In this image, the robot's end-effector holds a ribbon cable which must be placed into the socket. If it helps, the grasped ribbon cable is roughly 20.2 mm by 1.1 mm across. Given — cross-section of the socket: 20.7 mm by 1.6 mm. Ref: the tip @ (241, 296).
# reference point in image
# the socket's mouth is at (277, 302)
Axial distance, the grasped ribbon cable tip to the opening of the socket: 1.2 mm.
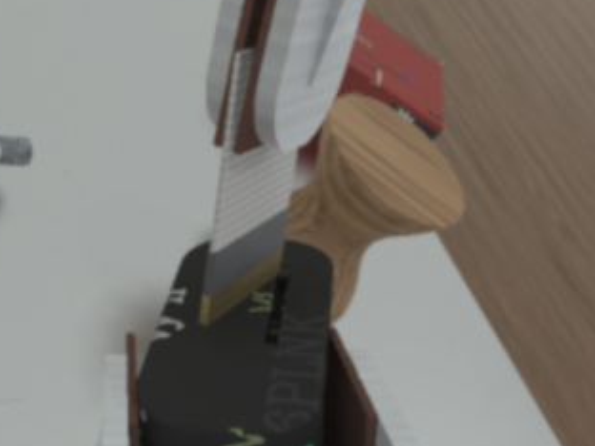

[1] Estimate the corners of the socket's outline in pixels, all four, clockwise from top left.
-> (278, 265), (290, 266), (276, 343), (263, 342)

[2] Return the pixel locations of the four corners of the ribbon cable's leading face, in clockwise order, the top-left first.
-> (199, 322), (271, 271), (279, 273), (206, 325)

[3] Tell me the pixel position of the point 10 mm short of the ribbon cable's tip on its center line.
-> (251, 228)

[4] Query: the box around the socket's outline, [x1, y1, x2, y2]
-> [263, 265, 290, 343]

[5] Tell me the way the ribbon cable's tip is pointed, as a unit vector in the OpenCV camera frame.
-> [-0.06, 0.89, 0.46]

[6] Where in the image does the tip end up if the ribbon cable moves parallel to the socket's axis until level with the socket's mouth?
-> (241, 304)

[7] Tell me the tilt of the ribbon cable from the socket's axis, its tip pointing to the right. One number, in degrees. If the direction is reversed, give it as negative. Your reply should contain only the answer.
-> -7

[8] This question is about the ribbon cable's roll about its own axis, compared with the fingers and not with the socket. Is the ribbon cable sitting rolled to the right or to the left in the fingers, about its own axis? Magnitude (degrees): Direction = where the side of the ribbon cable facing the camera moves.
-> 0 deg

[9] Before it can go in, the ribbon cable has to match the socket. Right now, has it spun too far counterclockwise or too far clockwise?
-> clockwise

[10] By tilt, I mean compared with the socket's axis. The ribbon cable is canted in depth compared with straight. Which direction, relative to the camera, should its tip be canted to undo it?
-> Away from the camera

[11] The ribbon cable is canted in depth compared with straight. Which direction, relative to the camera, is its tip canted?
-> Toward the camera
